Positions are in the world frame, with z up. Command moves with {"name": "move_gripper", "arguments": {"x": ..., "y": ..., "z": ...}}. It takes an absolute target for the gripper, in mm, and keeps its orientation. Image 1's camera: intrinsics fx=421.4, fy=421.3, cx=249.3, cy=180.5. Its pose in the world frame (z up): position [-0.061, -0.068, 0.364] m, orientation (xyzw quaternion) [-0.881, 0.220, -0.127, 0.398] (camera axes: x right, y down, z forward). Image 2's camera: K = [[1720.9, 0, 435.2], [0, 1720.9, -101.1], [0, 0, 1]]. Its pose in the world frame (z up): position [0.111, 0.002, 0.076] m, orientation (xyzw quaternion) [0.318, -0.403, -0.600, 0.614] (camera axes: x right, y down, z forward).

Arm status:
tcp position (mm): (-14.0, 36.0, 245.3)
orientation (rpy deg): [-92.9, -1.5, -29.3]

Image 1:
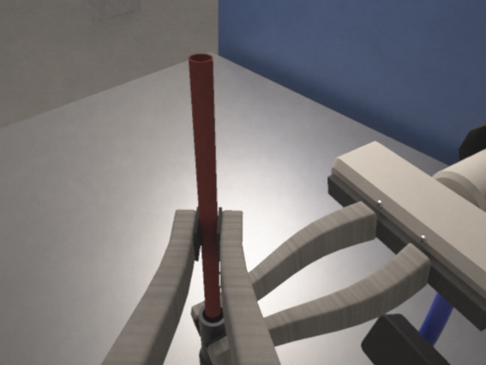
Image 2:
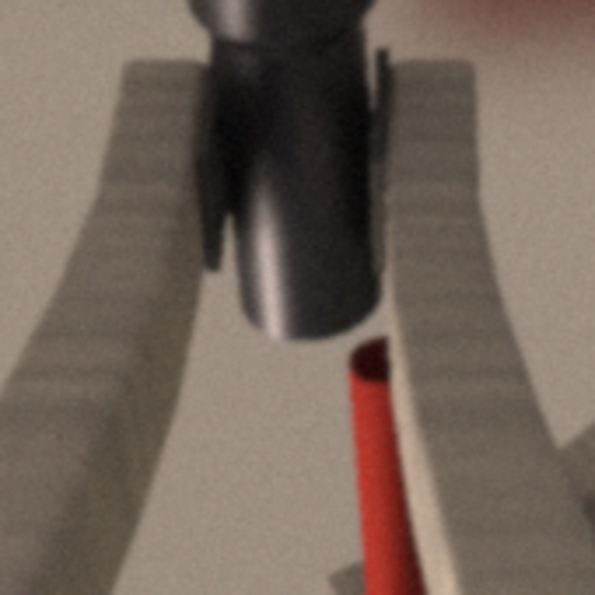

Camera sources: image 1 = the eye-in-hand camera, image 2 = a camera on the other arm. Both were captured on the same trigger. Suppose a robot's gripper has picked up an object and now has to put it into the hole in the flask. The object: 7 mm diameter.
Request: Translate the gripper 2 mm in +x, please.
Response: {"name": "move_gripper", "arguments": {"x": -12.0, "y": 36.0, "z": 245.3}}
